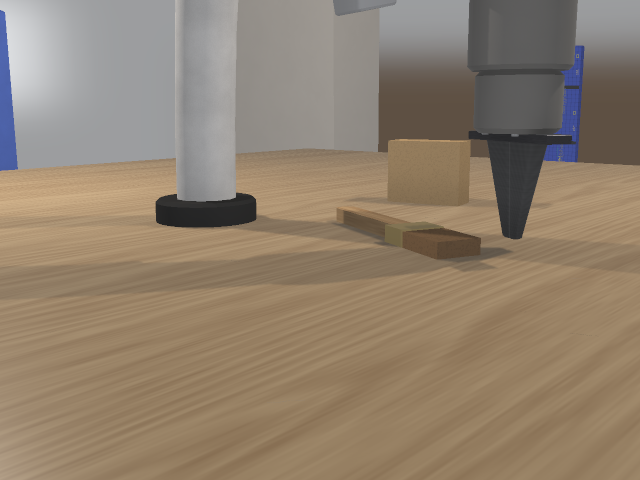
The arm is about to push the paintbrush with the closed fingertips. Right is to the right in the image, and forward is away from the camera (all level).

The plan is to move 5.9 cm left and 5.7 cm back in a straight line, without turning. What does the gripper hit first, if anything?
The paintbrush
